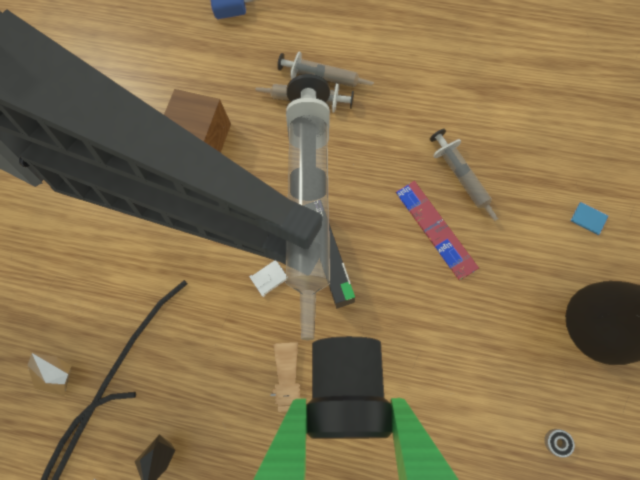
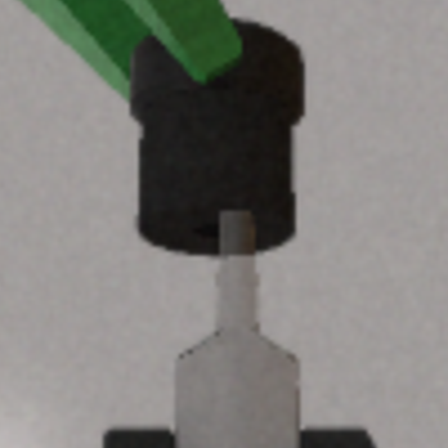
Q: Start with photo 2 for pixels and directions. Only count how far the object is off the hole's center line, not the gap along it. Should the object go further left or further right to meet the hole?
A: left
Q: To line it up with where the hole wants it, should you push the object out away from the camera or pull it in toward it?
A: Push out
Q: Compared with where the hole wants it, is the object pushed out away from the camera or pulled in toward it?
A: Pulled in
